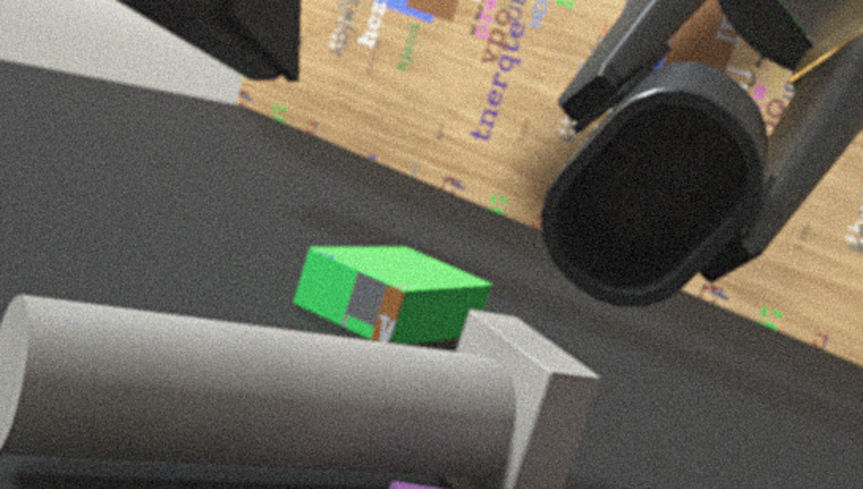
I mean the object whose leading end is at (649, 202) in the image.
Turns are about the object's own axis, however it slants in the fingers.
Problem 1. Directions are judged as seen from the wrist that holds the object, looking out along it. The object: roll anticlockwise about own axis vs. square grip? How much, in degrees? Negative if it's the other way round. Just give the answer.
-8
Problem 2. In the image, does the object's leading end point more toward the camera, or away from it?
toward
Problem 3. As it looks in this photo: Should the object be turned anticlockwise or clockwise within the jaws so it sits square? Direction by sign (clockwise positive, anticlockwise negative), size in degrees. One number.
8
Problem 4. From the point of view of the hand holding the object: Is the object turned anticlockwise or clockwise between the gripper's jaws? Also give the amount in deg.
clockwise, 8°
